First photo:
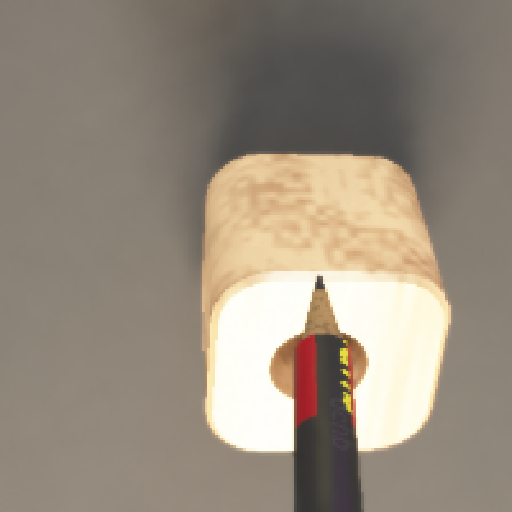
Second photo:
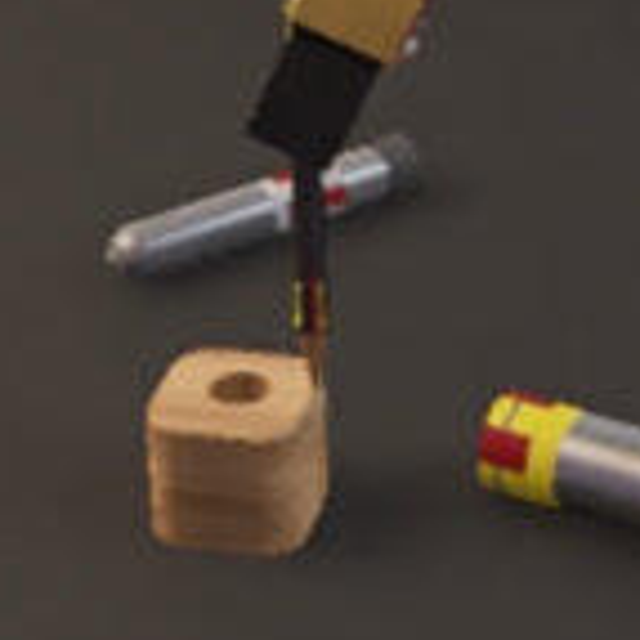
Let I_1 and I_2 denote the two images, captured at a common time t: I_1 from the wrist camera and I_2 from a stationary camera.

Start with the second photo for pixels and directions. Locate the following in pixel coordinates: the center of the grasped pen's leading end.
[314, 391]
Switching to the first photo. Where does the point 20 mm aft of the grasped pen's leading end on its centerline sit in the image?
[323, 387]
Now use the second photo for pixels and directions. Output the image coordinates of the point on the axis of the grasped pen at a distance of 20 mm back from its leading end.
[311, 304]
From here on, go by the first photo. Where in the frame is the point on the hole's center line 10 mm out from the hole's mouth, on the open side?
[326, 420]
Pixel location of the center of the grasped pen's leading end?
[319, 277]
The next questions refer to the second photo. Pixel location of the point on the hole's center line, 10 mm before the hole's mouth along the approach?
[237, 347]
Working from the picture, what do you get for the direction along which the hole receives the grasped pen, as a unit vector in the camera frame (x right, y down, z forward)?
[0.00, 0.92, 0.40]
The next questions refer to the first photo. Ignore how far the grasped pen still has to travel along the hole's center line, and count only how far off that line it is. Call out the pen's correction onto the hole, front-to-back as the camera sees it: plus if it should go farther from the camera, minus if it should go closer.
+16 mm
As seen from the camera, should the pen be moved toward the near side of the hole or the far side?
far
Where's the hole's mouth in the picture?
[318, 367]
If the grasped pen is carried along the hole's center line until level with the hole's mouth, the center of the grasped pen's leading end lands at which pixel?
[319, 276]
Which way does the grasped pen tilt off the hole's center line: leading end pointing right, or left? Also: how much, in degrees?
4 degrees right
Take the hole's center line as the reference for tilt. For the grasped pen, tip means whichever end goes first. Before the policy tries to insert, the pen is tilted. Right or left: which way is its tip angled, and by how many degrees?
Right, 4 degrees
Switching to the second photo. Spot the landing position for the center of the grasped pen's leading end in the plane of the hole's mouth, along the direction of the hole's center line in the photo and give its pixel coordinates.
[314, 392]
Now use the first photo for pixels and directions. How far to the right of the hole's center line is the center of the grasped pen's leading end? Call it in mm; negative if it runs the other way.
2
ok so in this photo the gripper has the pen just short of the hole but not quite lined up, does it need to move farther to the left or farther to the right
farther to the left
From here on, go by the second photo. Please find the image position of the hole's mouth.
[240, 388]
